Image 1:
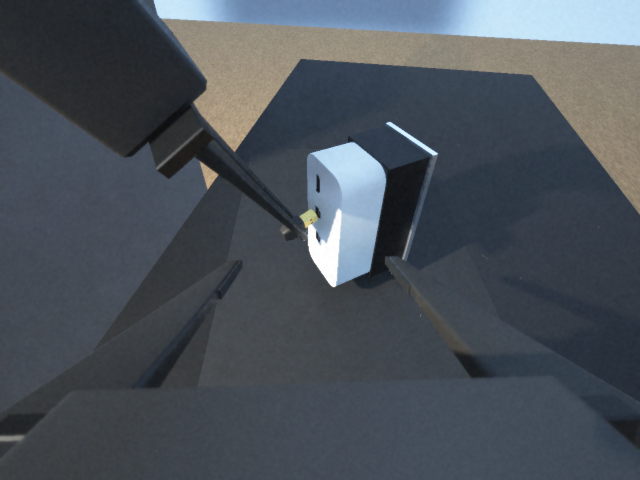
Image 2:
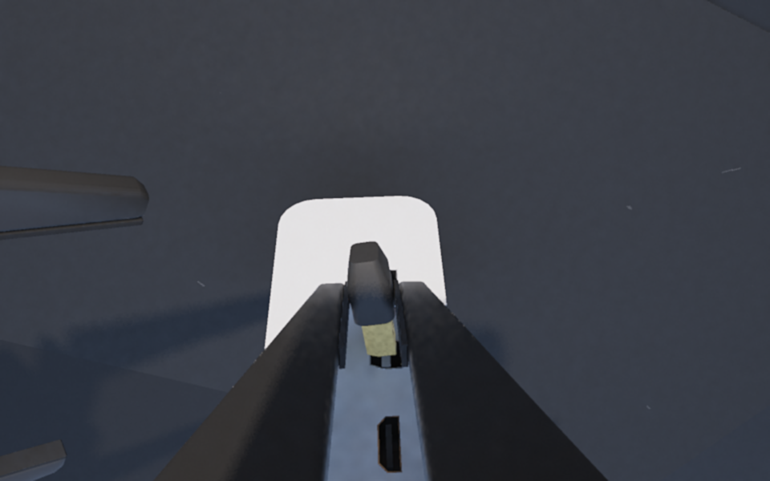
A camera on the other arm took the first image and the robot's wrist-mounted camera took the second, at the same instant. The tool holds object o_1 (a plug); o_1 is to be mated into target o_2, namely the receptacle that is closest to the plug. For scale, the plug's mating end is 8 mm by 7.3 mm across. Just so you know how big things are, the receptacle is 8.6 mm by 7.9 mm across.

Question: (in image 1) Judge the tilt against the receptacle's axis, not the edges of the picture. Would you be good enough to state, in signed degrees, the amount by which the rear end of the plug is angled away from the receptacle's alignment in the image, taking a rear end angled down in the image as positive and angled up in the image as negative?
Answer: +13°
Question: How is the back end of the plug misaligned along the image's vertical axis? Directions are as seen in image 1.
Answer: Tilted down
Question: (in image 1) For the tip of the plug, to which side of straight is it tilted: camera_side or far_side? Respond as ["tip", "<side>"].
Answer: ["tip", "camera_side"]
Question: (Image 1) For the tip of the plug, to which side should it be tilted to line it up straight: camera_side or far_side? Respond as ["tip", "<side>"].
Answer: ["tip", "far_side"]
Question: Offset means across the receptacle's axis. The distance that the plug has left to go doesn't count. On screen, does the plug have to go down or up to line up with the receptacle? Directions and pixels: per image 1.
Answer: Up
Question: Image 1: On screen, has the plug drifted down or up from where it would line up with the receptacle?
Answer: Down
